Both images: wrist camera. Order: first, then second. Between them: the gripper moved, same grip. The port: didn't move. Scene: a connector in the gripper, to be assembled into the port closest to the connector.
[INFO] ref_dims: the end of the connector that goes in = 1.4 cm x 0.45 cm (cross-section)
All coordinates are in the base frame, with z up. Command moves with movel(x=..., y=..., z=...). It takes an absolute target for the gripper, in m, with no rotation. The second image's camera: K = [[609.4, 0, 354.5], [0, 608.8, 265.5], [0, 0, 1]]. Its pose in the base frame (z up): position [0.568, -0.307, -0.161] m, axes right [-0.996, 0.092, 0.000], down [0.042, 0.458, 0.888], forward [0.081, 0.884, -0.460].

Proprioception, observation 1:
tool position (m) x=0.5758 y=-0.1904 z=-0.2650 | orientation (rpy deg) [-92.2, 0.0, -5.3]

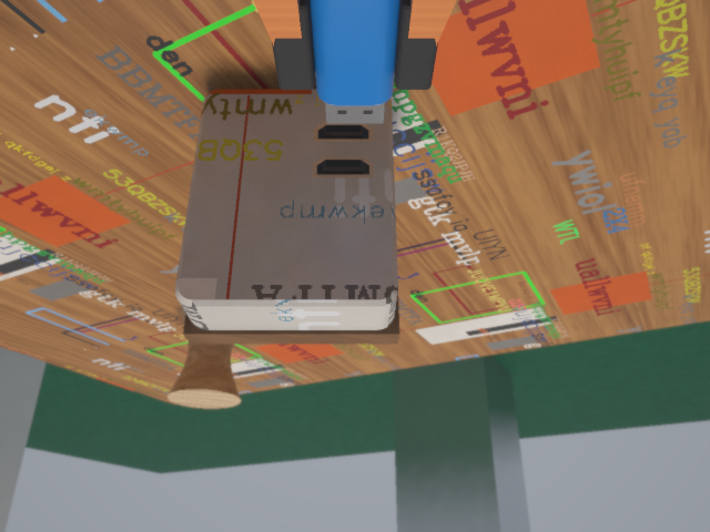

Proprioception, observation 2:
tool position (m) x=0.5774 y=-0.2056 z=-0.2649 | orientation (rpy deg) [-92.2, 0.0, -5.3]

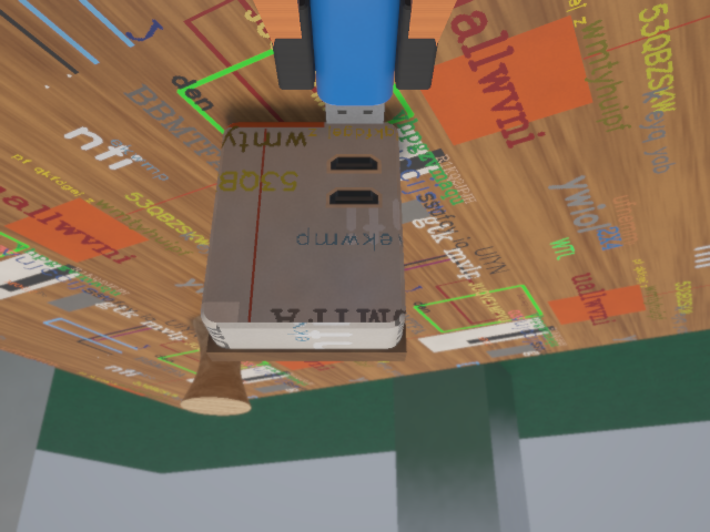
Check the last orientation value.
[-92.2, 0.0, -5.3]
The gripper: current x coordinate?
0.5774 m
